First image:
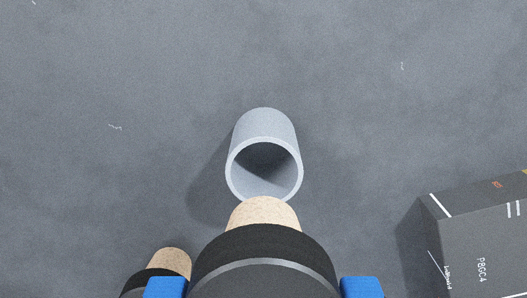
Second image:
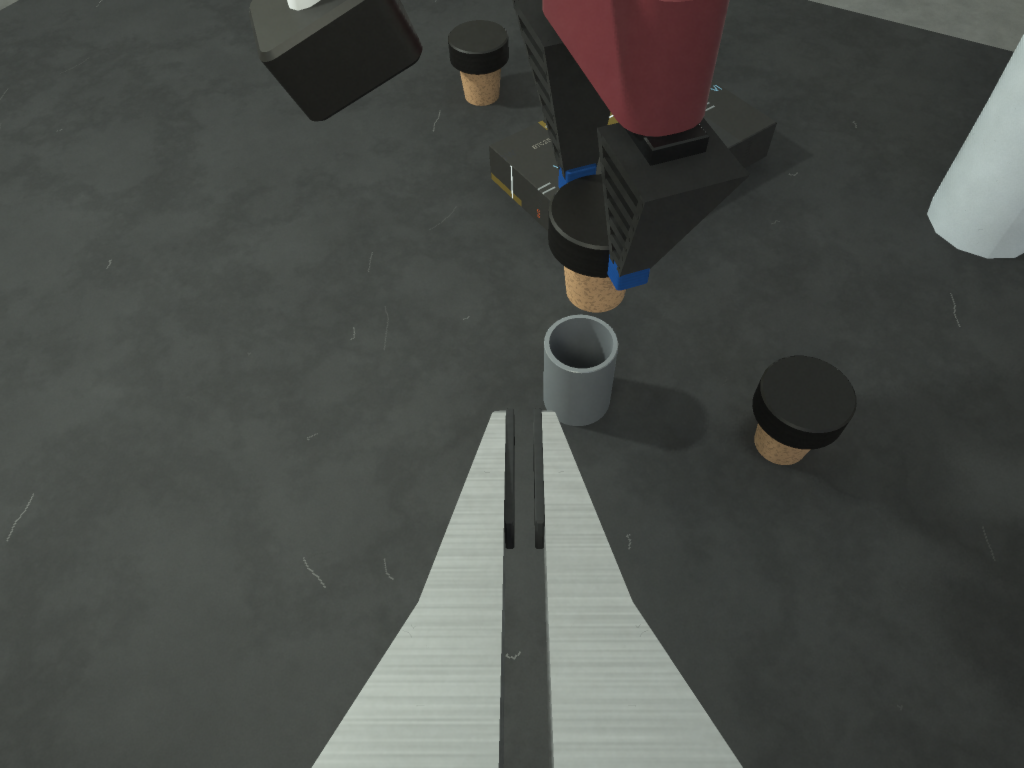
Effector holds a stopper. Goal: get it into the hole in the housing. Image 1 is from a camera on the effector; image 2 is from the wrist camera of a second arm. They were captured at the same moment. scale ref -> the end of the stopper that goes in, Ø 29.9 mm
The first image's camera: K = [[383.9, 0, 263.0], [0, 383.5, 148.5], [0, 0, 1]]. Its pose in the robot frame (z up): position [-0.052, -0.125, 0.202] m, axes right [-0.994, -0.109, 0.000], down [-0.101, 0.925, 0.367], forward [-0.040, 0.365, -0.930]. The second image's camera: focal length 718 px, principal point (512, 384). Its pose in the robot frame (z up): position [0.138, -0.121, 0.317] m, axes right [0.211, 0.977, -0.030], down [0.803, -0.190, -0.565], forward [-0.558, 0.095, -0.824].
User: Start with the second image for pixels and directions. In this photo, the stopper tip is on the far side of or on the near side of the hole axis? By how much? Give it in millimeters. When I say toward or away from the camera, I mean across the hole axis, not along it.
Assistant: far side, 1.7 mm
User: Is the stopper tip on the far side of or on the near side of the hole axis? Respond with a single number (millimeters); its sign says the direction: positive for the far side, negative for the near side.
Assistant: +1.7
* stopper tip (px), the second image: (595, 290)
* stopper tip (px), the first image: (263, 226)
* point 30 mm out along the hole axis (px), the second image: (584, 300)
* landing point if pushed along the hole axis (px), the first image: (263, 182)
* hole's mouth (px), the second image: (581, 342)
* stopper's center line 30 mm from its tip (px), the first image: (263, 284)
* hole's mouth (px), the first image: (264, 173)
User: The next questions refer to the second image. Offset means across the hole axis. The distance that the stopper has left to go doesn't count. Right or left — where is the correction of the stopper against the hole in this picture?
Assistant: Left
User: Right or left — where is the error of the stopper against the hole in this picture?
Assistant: Right
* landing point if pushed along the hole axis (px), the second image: (590, 340)
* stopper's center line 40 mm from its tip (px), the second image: (602, 220)
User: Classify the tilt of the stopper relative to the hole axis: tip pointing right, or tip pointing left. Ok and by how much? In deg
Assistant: 0°
